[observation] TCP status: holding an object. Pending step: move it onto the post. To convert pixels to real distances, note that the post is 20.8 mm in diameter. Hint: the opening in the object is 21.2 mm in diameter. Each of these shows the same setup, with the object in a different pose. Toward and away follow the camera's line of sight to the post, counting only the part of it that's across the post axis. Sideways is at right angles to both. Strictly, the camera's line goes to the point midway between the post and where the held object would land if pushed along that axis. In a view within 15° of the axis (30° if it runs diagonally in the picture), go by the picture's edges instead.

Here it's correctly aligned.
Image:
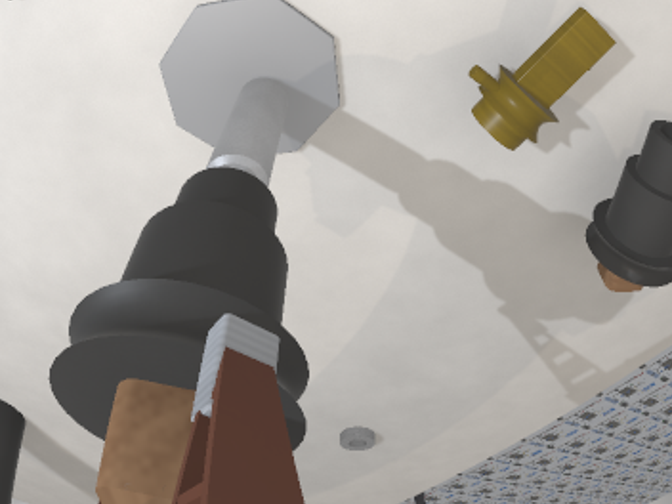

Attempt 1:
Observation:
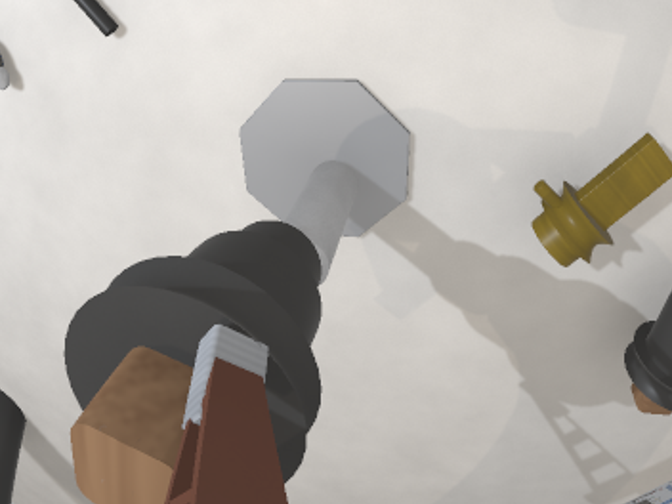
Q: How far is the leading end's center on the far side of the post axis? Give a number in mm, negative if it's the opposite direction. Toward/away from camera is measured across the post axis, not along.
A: -2.3
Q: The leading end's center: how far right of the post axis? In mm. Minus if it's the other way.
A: -6.4
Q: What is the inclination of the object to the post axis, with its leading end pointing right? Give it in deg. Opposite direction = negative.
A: 5
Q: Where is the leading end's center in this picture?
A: (274, 265)

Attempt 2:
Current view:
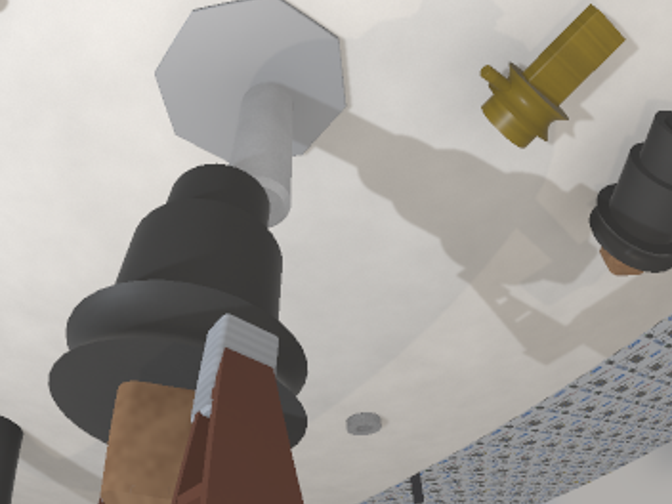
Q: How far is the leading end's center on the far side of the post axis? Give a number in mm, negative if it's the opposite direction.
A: -1.4
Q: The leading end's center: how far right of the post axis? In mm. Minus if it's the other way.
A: -10.8
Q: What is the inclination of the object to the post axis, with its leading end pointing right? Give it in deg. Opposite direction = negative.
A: 3
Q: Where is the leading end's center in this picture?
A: (219, 206)

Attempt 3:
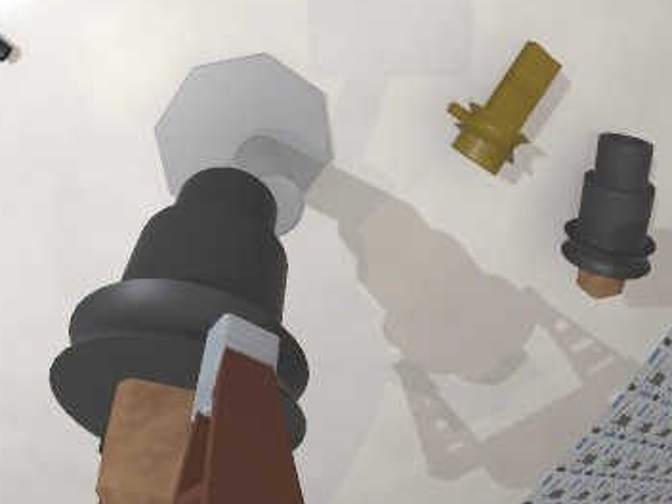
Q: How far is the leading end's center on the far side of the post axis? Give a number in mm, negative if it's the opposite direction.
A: -4.4
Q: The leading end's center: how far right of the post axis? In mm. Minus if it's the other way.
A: -13.3
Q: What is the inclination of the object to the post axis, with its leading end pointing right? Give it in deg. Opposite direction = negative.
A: 13
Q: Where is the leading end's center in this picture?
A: (227, 209)

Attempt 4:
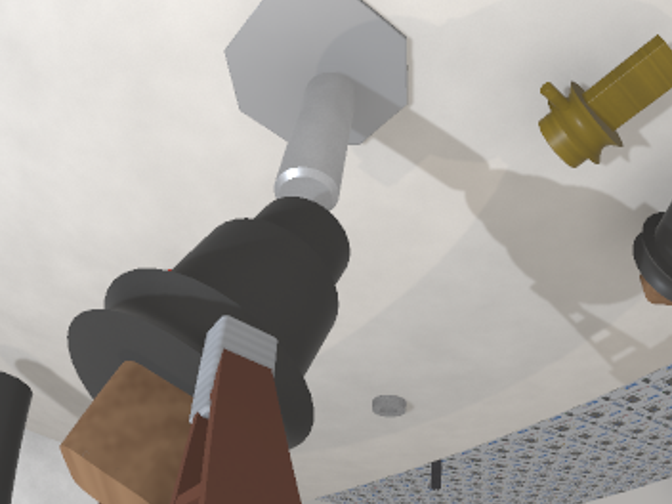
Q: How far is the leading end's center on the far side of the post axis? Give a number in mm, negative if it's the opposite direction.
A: 1.1
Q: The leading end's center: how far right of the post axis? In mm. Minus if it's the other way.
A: 2.1
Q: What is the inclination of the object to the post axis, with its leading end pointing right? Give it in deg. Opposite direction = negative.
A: 18
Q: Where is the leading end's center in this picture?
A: (302, 242)

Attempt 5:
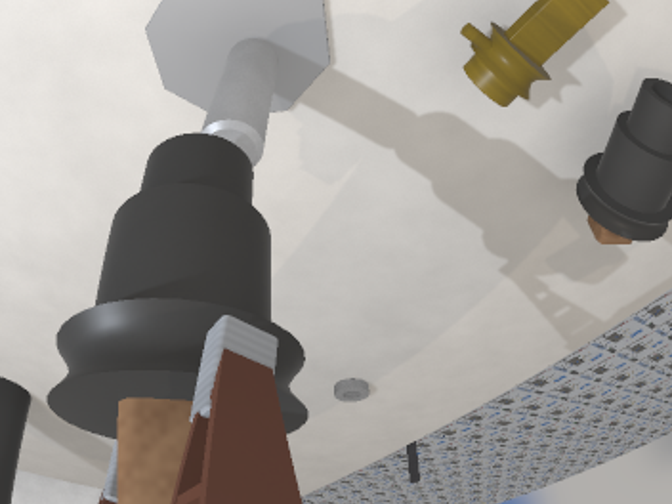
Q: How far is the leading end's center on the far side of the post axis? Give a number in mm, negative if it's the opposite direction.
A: -4.6
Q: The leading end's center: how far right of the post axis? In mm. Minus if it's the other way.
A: -6.9
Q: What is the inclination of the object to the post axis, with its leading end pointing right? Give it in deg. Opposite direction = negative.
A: -5
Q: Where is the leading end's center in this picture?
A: (199, 173)

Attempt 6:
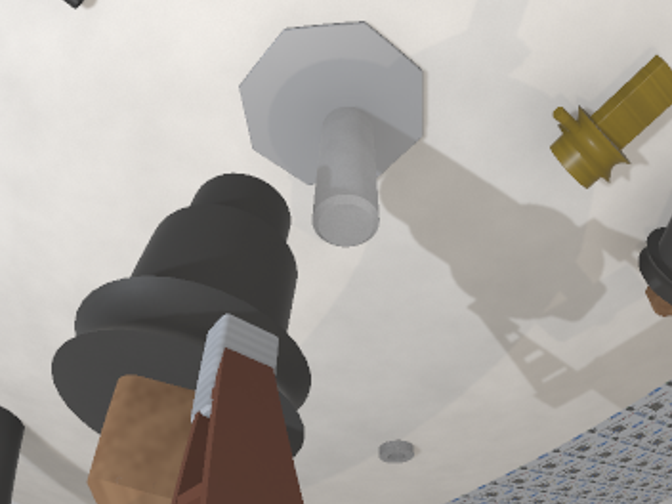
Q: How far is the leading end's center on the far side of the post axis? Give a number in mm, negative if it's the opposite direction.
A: -2.4
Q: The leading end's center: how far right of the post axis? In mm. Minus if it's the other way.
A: -31.4
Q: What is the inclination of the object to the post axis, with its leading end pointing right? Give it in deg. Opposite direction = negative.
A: 4
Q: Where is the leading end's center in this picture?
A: (241, 216)

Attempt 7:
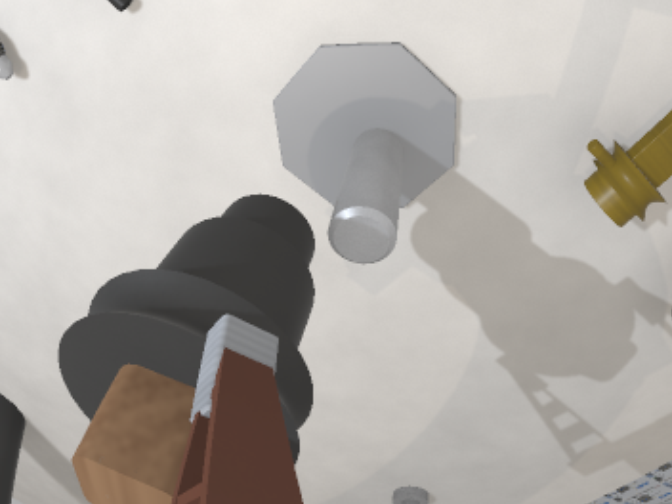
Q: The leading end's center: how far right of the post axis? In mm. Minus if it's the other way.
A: -26.9
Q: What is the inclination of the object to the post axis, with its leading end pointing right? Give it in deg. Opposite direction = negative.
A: 3
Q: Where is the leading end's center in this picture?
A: (266, 238)
